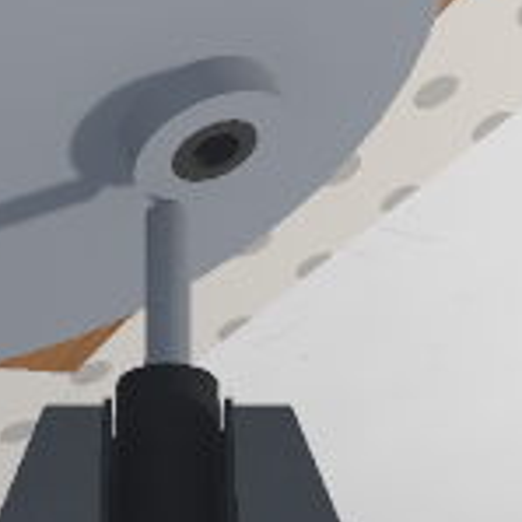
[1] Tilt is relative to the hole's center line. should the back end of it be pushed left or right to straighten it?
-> right

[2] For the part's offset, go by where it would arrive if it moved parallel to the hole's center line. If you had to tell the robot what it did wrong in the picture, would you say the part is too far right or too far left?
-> I'd say it's too far left.

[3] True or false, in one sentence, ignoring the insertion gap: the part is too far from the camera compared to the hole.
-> True, it is too far from the camera.

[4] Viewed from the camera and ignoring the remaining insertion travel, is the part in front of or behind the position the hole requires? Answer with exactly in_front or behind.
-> behind

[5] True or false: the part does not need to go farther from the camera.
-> True
